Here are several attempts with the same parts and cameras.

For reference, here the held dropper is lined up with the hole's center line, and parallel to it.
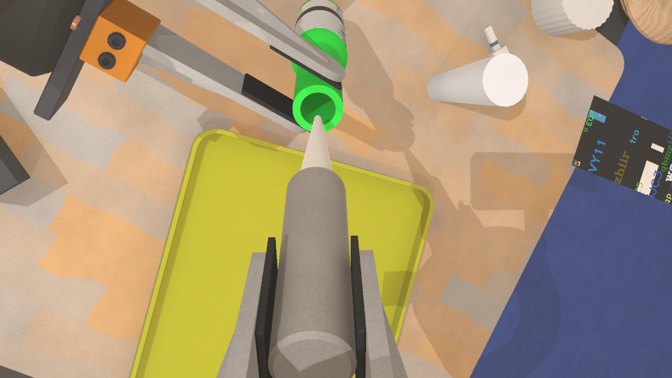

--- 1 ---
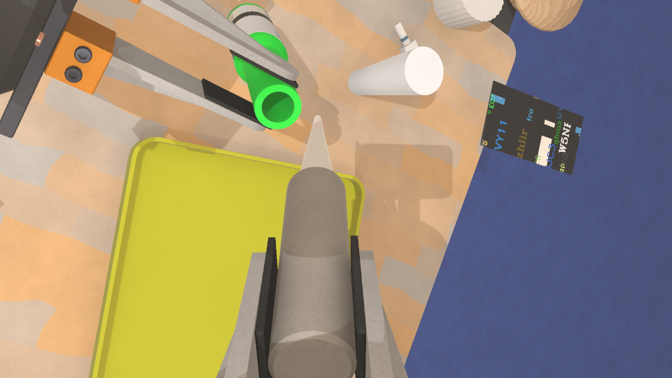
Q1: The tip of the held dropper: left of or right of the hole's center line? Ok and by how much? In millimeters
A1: right, 11.9 mm

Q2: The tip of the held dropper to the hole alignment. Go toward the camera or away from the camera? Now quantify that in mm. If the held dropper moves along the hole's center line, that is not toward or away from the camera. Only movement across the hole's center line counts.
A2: away, 1.7 mm

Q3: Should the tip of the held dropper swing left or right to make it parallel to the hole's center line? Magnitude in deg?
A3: left, 11°

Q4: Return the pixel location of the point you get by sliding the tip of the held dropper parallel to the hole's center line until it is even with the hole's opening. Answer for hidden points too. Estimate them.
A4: (304, 91)

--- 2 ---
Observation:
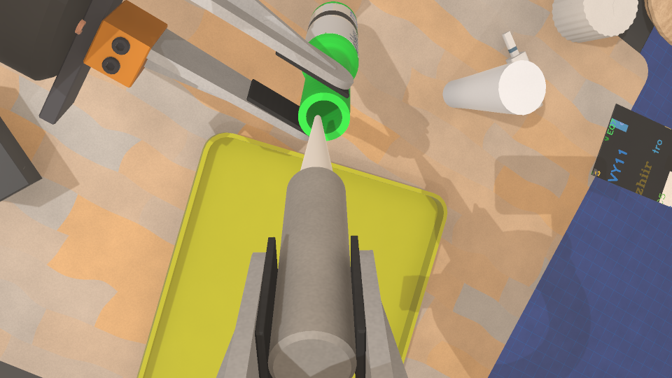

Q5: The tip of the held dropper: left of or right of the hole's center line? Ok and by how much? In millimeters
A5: left, 2.2 mm

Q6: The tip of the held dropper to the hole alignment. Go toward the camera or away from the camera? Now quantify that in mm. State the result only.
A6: away, 0.6 mm

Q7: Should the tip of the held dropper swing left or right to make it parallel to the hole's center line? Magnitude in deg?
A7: right, 2°

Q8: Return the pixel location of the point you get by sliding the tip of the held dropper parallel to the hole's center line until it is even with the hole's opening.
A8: (318, 115)

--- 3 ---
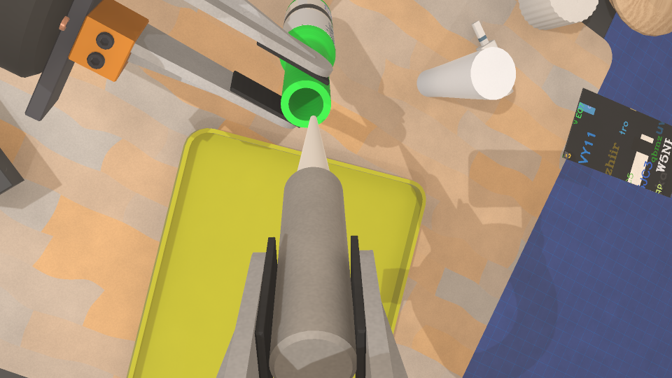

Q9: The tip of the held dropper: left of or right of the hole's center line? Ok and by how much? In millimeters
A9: right, 2.7 mm

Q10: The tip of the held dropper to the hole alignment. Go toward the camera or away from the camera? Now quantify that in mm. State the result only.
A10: toward, 0.5 mm

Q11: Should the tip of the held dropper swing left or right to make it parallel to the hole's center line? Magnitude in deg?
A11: 0°

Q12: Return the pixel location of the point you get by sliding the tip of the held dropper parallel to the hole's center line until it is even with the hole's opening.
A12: (313, 105)

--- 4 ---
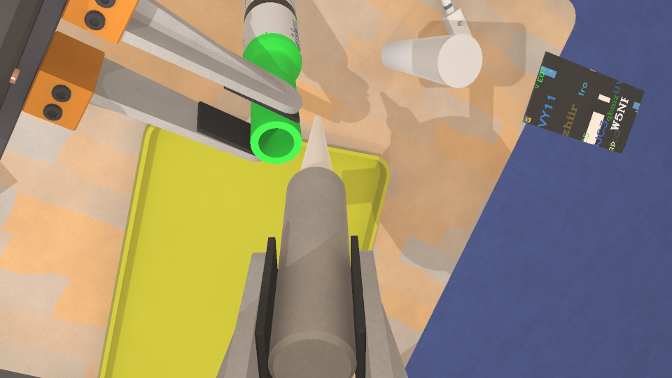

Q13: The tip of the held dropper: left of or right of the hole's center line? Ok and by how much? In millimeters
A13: right, 15.4 mm

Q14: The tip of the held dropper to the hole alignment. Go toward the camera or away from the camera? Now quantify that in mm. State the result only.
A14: away, 9.2 mm

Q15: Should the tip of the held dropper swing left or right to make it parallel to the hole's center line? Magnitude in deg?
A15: left, 4°

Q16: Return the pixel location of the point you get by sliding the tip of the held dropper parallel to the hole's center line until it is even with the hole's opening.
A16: (317, 117)

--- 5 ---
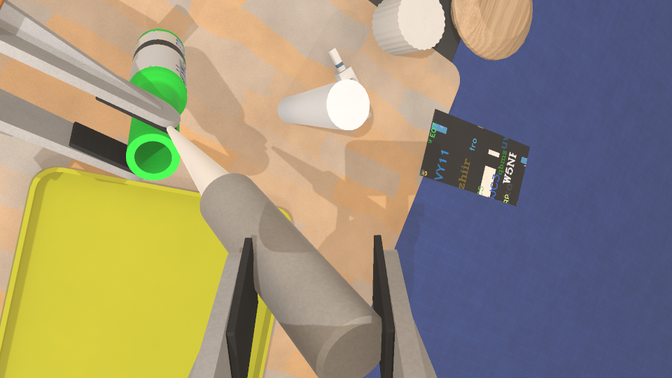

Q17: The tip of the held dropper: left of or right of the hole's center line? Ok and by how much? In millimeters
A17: right, 5.1 mm

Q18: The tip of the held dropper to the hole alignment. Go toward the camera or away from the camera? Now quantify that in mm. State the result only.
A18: away, 16.0 mm

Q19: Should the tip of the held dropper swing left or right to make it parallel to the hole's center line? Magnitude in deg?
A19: right, 17°

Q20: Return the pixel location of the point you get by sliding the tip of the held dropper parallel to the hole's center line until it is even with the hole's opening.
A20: (170, 116)

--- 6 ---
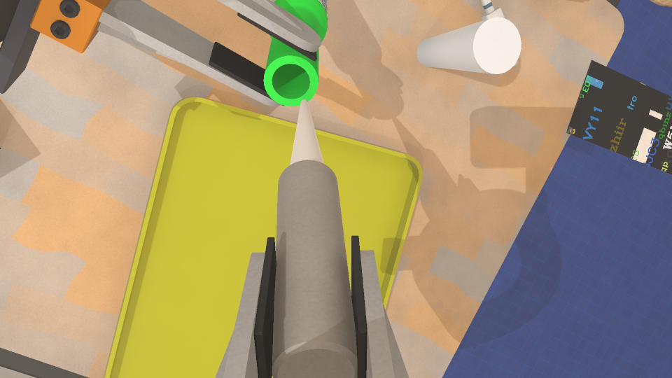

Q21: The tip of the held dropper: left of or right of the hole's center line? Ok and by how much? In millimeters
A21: right, 5.1 mm

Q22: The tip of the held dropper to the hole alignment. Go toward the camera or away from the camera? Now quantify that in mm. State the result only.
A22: toward, 7.0 mm

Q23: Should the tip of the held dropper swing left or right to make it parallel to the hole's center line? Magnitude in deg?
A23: right, 3°

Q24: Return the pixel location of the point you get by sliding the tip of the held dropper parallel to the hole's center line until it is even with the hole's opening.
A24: (304, 101)

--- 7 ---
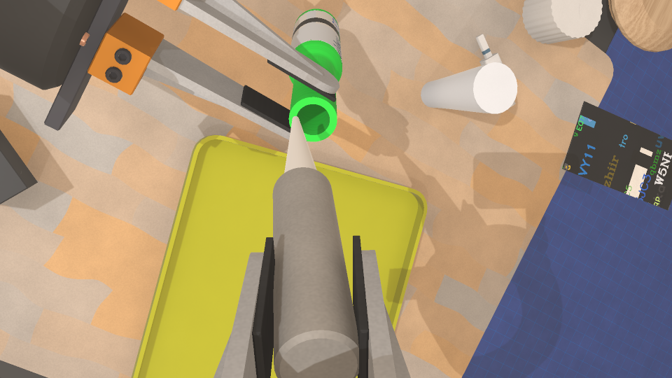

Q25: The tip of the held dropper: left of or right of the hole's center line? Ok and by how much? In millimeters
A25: left, 6.4 mm

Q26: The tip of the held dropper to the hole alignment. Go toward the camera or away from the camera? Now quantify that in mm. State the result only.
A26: away, 7.5 mm

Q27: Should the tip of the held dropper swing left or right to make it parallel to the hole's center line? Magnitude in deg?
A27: right, 4°

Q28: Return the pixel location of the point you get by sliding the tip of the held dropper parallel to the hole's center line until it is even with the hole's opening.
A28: (297, 100)
